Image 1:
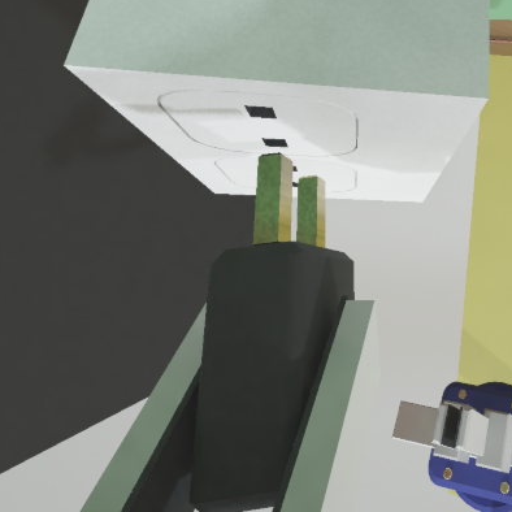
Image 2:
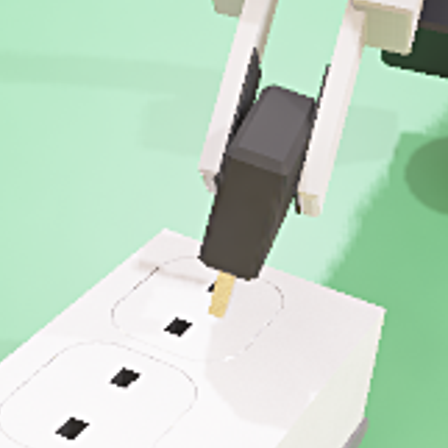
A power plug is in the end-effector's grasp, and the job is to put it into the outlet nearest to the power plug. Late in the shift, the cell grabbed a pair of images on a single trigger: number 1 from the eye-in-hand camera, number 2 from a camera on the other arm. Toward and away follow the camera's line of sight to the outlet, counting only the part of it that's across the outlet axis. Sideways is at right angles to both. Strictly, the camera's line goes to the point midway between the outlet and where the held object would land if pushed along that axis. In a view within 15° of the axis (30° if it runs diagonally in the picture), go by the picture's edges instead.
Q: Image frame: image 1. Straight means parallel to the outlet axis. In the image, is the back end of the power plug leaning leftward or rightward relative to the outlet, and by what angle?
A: Rightward, 8°
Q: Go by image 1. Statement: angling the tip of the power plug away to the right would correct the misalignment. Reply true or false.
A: true
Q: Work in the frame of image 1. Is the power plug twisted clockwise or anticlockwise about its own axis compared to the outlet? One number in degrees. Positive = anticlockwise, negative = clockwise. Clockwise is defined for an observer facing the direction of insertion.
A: 13
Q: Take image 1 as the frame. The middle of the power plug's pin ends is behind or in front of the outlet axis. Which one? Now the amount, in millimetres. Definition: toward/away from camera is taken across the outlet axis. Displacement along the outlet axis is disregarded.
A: in front, 2.5 mm
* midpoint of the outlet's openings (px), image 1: [268, 128]
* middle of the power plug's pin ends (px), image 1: [295, 168]
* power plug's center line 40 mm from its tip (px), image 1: [288, 413]
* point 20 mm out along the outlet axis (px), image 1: [248, 234]
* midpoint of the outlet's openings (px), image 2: [199, 306]
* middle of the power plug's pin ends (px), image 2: [229, 286]
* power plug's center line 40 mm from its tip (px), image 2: [269, 150]
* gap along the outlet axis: 7.8 mm
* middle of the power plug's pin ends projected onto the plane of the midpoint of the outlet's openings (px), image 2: [226, 313]
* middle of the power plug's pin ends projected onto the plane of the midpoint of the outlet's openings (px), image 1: [302, 129]
